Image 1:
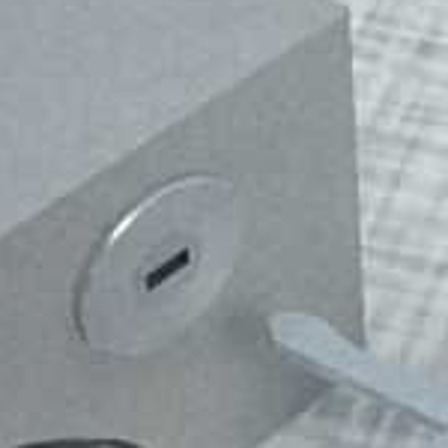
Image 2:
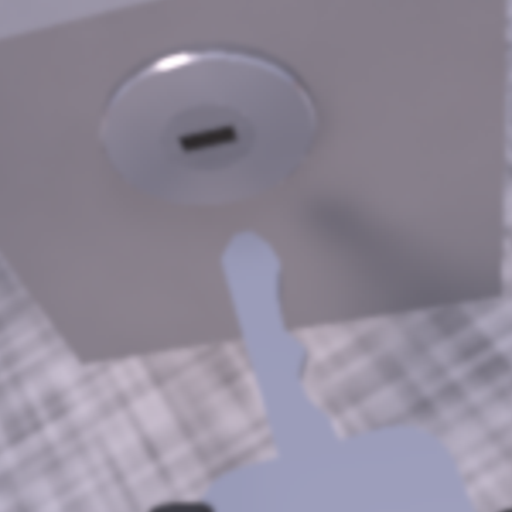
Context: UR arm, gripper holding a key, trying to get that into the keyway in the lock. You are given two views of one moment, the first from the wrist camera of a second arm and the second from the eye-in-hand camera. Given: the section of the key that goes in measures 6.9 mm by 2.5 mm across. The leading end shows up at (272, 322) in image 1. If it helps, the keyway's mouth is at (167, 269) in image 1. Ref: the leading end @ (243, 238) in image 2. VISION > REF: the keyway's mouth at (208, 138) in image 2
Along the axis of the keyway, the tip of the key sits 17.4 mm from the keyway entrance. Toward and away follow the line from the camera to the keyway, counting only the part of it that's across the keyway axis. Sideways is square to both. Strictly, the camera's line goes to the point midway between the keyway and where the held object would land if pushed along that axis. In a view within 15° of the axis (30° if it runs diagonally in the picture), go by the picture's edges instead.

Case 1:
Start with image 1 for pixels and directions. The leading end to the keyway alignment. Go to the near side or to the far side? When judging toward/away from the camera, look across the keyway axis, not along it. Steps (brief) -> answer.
Image 1: leading end at (272, 322), keyway at (167, 269)
Image 2: leading end at (243, 238), keyway at (208, 138)
Let g be the gap along the axis, d the offset away from image 1's camera, and s the offset downward in image 1
s ≈ -2.9 mm
In image 1 it looks 15.8 mm out along the axis: 0.83 g + 0.56 d = 15.8
In image 2 it looks 3.8 mm across the axis (right is positive): 0.65 d - 0.76 s = 3.8
Solving: g = 17.4 mm, d = 2.5 mm
So: Near side

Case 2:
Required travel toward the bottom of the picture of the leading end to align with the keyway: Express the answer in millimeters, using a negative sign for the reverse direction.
2.9

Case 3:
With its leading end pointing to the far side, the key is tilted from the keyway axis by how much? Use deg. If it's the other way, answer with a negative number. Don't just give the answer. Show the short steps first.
If it were straight, the key would be seen about 59° from end-on
It's seen about 64° from end-on
Its rear end leans 64 - 59 = 5° to the far side, so its leading end points to the near side
So: -5

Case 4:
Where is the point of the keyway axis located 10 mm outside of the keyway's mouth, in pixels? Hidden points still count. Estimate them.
(215, 305)

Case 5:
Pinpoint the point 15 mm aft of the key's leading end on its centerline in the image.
(361, 366)

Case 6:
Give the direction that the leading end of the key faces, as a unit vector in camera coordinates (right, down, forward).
[-0.86, -0.37, 0.35]

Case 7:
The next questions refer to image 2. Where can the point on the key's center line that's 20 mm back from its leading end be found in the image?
(283, 367)

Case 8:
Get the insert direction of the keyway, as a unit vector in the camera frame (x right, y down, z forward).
[-0.01, -0.86, 0.51]

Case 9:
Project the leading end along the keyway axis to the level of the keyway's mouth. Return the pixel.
(236, 137)

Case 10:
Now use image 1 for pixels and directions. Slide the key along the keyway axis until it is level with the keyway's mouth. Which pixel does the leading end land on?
(188, 259)

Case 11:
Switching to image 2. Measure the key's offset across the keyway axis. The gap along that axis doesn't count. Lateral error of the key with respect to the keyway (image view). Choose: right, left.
Right

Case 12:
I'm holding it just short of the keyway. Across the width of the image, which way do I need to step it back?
To the left.
